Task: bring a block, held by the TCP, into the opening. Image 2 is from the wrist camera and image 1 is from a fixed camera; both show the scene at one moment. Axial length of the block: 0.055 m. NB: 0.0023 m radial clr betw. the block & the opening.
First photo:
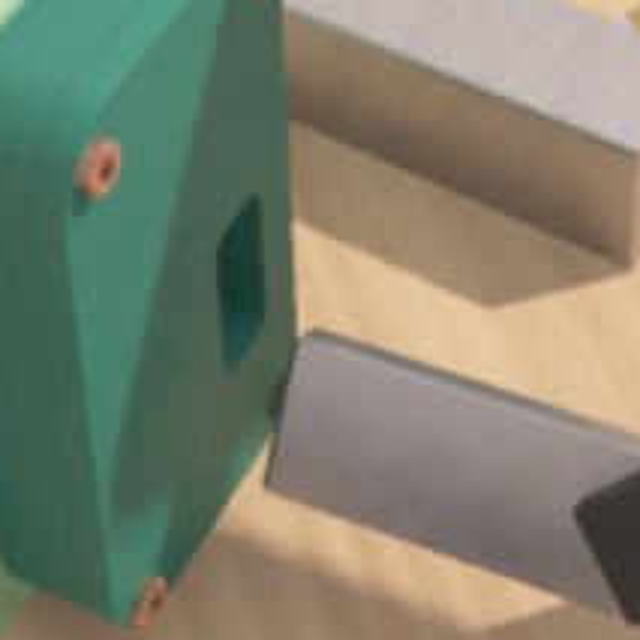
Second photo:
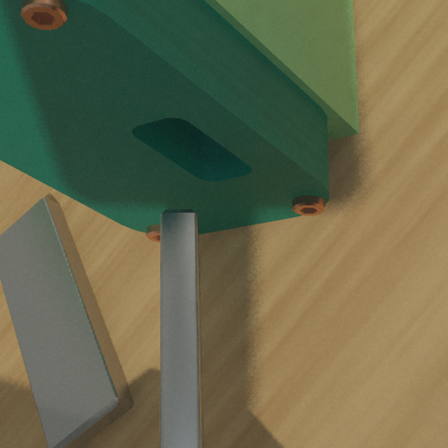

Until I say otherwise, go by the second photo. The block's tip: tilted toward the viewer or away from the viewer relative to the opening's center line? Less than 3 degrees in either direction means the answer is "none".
none
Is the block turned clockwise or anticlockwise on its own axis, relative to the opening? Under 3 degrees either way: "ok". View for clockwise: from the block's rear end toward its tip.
clockwise
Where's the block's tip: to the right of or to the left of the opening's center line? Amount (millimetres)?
left, 1.3 mm
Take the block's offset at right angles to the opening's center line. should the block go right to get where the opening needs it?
yes
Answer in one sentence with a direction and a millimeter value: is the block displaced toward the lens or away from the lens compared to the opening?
It is displaced 10.8 mm away from the lens.
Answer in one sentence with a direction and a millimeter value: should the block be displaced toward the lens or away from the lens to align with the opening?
It should be displaced 10.8 mm toward the lens.
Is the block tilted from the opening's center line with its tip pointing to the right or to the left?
left
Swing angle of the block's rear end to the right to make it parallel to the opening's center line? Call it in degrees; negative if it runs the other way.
-4
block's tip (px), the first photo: (283, 406)
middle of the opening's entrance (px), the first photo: (241, 285)
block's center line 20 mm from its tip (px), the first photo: (451, 464)
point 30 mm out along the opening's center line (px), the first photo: (484, 376)
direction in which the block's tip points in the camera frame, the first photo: [-0.92, -0.24, 0.31]
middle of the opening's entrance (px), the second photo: (193, 151)
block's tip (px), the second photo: (181, 228)
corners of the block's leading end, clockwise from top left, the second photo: (165, 209), (192, 208), (195, 246), (171, 247)
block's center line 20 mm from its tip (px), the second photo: (182, 351)
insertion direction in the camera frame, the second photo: [0.08, -0.87, 0.49]
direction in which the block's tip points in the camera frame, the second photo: [0.01, -0.86, 0.50]
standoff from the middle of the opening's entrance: 9.0 mm
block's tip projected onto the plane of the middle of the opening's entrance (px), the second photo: (184, 179)
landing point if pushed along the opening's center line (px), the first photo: (213, 379)
